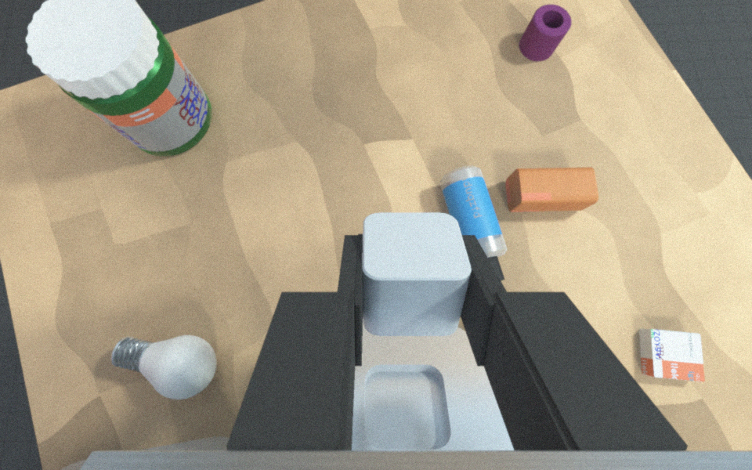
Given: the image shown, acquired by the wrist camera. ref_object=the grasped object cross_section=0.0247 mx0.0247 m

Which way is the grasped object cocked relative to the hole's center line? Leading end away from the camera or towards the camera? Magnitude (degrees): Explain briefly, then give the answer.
If it were straight, the grasped object would be seen about 36° from end-on
It's seen about 41° from end-on
Its back end leans 41 - 36 = 5° away from the camera, so its leading end points towards the camera
So: towards, 5°

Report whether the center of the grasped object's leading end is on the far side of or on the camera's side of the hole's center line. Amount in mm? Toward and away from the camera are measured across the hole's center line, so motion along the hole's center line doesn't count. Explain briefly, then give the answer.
Leading end at [407, 299], hole at [405, 403]
Gap along the axis ≈ 44.6 mm
Pushed straight in, it lands at [399, 372]
Its miss has a component of 29.2 px away from the camera
Scale that way ≈ 2.81 px/mm
Offset = 29.2 / 2.81 = 10.4 mm
So: far side, 10.4 mm

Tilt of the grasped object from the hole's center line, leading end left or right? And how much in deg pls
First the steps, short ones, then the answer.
Leading end at [407, 299]
20 mm back along its center line: [413, 245]
If it were straight, that would be at [413, 250]
The difference has a component of 1.6 px left
At about 4.15 px/mm, that's 1.6 / 4.15 = 0.4 mm
Its back end leans asin(0.4 / 20) = 1° that way, so its leading end points right
So: right, 1°

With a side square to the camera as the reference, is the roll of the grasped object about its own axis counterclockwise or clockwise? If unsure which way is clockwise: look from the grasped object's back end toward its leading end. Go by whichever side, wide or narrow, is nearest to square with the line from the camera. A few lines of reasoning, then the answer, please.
Across its leading end, its midline runs from [365, 299] to [450, 299]
Square to the camera, that would run from [365, 294] to [451, 304]
So it's rolled about 9° counterclockwise
So: counterclockwise

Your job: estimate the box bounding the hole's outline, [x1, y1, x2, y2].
[364, 364, 453, 449]

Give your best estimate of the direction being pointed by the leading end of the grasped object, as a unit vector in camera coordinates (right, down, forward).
[0.00, 0.77, 0.63]

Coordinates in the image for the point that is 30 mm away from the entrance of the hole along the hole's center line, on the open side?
[413, 361]

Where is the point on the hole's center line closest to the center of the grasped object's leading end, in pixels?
[417, 334]
